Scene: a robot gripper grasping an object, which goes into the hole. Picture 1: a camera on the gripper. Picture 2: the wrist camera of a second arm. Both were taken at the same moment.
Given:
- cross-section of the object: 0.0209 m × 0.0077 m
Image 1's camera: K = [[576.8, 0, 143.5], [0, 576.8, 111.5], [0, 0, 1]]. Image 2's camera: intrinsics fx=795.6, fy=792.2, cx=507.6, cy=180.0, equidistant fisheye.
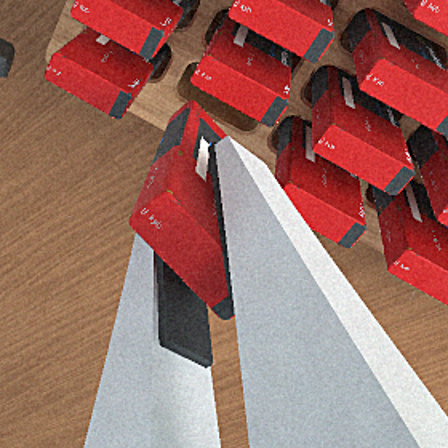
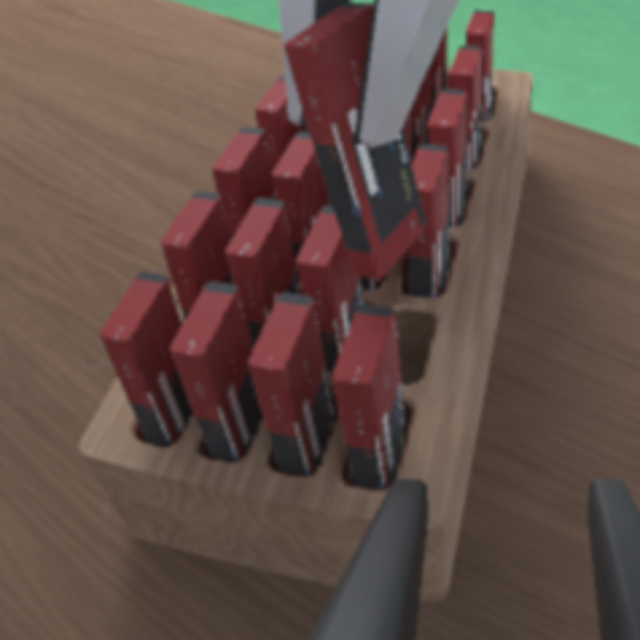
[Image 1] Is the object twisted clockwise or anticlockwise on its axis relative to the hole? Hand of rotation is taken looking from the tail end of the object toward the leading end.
Clockwise
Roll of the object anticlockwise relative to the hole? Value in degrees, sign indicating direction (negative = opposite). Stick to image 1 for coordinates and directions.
-19
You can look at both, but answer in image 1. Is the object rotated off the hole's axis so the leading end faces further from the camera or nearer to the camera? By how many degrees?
Further, 10 degrees
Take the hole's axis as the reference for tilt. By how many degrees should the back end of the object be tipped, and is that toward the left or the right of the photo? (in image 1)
3°, toward the left.
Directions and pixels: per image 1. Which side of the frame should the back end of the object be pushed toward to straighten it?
Left
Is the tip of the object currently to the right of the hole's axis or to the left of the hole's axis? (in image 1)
Right
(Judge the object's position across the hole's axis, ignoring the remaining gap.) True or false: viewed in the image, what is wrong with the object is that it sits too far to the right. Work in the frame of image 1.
True
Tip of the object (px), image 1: (210, 141)
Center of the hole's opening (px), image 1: (221, 98)
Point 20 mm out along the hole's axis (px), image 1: (210, 128)
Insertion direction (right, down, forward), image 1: [0.26, -0.40, 0.88]
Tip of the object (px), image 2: (391, 249)
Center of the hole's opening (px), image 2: (405, 343)
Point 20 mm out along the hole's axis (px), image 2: (401, 283)
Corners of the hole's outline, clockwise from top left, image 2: (393, 305), (438, 310), (419, 384), (369, 377)
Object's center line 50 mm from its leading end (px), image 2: (334, 43)
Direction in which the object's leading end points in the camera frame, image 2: [0.15, 0.83, 0.53]
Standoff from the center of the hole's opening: 29.6 mm
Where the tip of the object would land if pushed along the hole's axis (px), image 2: (398, 339)
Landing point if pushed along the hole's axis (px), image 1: (226, 93)
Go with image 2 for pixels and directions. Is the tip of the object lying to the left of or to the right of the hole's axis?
Left
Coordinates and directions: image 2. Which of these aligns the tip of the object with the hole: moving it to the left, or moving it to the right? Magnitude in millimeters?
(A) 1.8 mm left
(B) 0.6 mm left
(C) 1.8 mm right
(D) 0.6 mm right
C
